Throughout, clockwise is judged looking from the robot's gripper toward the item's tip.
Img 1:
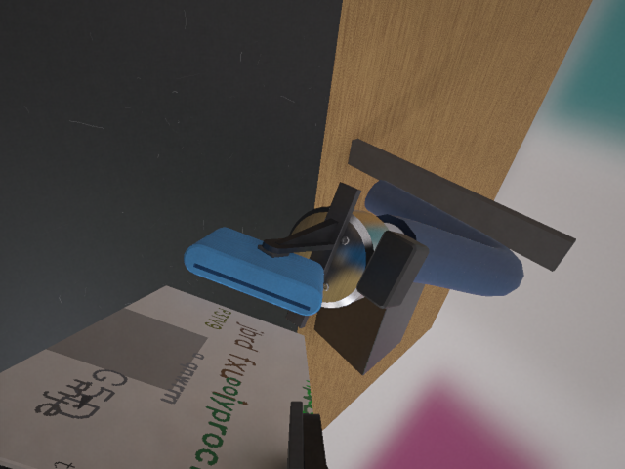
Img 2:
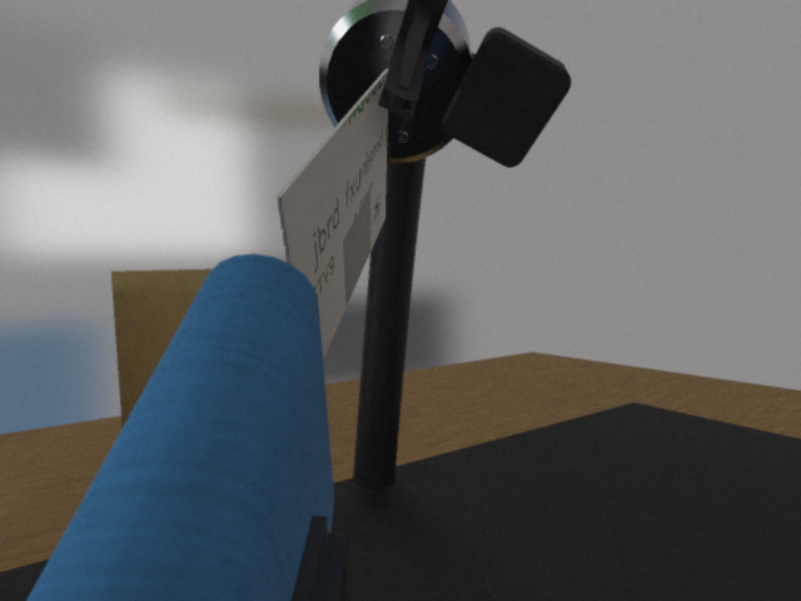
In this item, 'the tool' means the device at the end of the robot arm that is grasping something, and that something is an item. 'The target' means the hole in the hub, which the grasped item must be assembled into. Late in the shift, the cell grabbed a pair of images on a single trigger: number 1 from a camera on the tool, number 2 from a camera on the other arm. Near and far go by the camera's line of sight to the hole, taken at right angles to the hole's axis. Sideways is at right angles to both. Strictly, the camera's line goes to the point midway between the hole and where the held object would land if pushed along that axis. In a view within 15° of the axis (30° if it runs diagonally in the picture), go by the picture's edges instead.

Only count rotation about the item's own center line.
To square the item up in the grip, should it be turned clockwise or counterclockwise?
Counterclockwise
